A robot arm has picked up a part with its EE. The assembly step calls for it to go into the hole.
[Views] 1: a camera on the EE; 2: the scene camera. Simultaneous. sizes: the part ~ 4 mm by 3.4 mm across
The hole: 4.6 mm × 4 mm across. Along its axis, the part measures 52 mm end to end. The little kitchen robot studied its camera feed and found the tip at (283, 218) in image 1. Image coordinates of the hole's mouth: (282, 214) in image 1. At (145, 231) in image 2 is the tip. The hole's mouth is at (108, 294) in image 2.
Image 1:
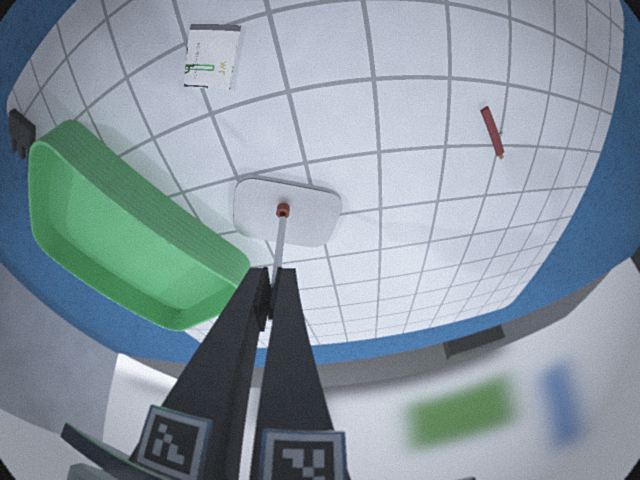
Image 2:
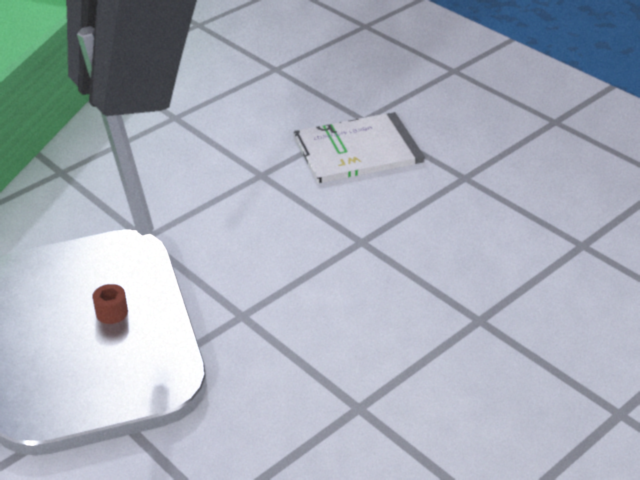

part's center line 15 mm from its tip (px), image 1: (280, 242)
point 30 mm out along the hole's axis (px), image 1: (278, 253)
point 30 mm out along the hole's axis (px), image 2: (90, 192)
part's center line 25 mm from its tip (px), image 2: (119, 143)
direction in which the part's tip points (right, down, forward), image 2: [0.12, 0.74, 0.66]
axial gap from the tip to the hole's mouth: 16 mm
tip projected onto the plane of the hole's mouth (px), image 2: (153, 284)
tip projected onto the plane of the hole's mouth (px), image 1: (285, 199)

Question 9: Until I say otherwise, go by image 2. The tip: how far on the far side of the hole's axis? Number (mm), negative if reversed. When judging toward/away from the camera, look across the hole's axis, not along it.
1

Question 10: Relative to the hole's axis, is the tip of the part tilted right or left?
right

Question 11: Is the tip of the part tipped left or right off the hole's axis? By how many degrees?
6.1° right

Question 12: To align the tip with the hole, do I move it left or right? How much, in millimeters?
11 mm left

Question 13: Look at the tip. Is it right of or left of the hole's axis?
right

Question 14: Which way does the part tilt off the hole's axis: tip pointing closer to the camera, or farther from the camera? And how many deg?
0.4° farther

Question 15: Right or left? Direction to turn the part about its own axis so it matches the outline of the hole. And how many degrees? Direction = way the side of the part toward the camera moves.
3.5° right

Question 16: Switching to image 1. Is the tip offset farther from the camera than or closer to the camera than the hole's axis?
closer
